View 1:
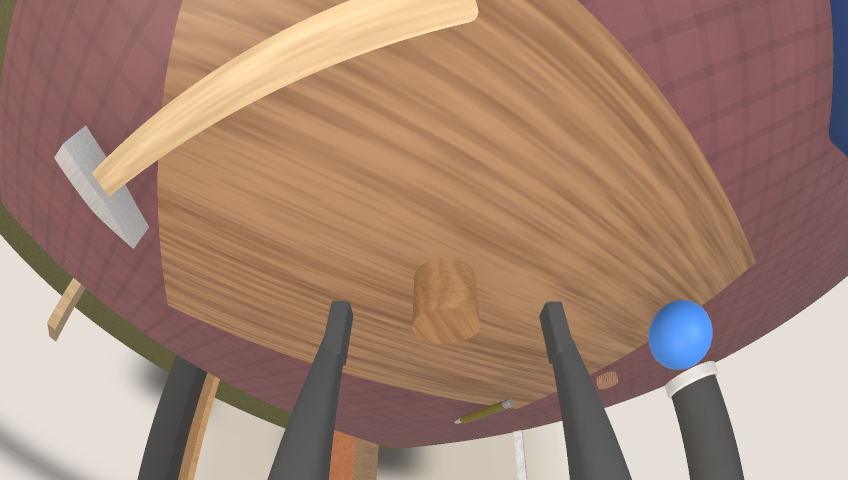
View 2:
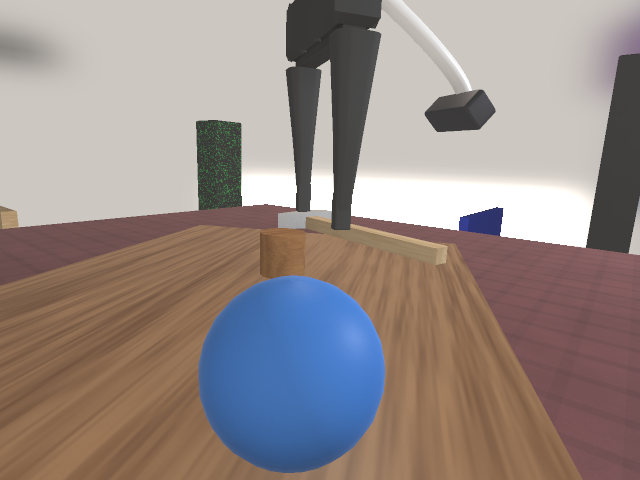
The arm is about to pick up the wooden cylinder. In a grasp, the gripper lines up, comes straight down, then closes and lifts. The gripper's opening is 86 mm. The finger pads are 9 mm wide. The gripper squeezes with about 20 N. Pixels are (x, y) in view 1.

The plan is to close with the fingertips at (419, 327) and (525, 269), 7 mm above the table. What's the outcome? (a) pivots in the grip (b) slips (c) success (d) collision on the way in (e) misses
b
